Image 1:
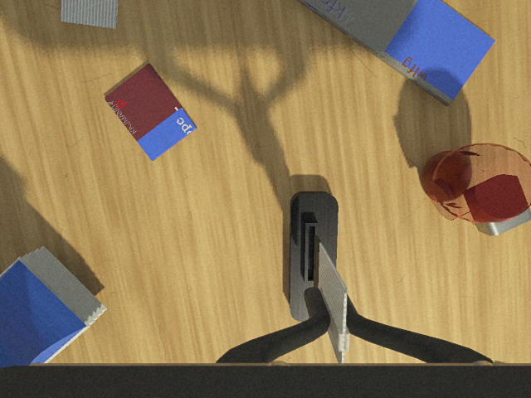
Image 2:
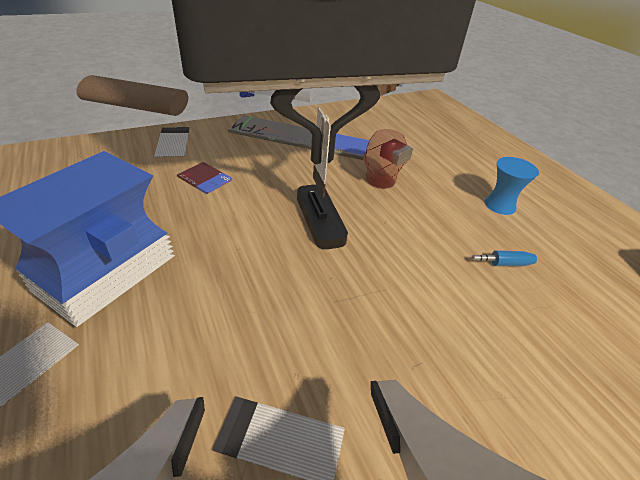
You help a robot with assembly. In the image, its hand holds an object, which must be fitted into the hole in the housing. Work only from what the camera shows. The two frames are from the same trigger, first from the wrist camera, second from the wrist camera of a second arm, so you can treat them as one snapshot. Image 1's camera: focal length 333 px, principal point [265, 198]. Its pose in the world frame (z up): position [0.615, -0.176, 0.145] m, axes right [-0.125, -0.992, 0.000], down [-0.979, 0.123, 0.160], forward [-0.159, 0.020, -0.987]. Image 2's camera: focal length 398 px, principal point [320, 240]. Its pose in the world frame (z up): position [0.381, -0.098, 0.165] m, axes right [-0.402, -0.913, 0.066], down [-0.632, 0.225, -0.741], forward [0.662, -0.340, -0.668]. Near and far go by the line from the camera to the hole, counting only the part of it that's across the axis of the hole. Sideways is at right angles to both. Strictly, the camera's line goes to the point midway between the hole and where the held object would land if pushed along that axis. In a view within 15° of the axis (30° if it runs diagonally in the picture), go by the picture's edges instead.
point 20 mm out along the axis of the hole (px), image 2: [319, 175]
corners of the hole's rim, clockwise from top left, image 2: [311, 191], [313, 191], [324, 212], [321, 212]
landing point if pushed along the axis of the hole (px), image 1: [311, 253]
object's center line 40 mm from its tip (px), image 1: [337, 315]
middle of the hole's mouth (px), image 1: [311, 253]
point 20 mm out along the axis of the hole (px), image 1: [319, 271]
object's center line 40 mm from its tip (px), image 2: [323, 128]
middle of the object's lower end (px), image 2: [318, 187]
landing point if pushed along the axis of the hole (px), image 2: [317, 201]
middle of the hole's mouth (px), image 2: [317, 201]
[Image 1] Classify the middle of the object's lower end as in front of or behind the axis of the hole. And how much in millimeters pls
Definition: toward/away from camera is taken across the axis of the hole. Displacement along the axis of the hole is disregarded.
0 mm
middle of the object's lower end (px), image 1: [315, 263]
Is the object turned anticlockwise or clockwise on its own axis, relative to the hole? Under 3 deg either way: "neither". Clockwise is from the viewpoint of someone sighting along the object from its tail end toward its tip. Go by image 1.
neither
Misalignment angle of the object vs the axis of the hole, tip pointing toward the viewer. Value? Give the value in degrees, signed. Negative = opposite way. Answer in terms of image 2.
0.0
